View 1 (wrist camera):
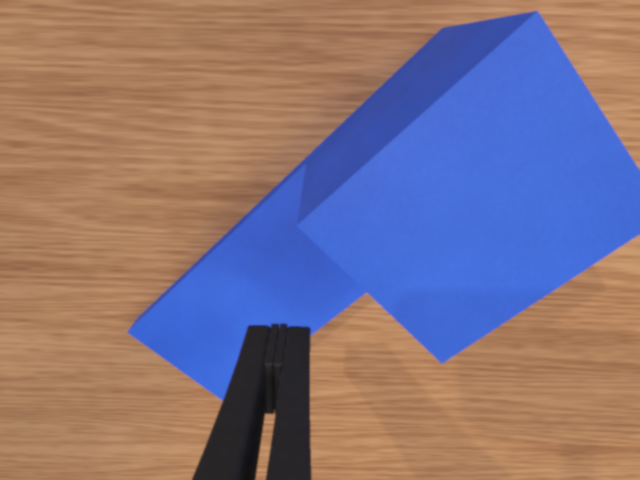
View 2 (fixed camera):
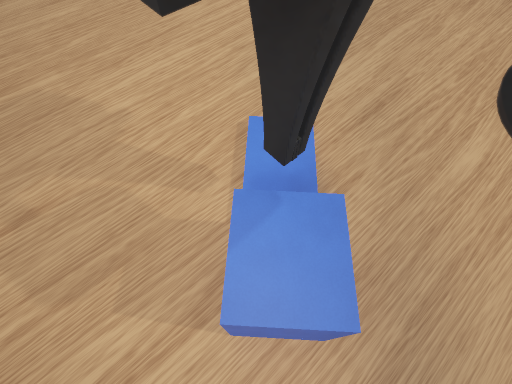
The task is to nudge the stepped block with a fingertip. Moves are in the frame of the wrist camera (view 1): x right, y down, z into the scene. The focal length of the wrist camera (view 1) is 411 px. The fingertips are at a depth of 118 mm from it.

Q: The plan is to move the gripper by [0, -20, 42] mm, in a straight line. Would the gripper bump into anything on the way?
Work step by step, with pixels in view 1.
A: Path of the gripper's tip: [279, 346] to [291, 268]
Height above the table: 49 mm to 3 mm
After 41 mm, a finger hits the stepped block at [295, 257].
Answer: Yes

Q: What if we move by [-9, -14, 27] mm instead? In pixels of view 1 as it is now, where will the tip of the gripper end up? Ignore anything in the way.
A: [261, 288]

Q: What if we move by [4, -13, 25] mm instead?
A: [298, 290]
